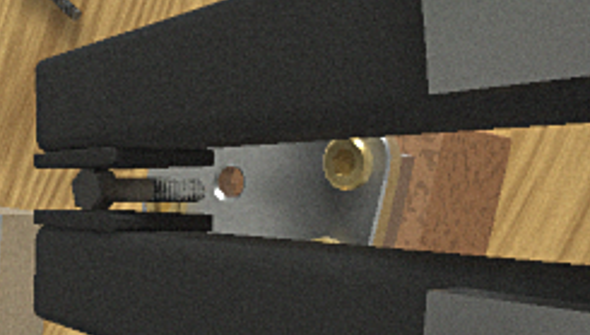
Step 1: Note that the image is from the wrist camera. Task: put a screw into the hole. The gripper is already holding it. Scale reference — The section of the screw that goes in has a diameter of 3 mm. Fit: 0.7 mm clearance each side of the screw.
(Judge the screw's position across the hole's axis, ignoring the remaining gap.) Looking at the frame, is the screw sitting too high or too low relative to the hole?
Too low
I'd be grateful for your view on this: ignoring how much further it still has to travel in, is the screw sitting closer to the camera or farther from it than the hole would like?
closer
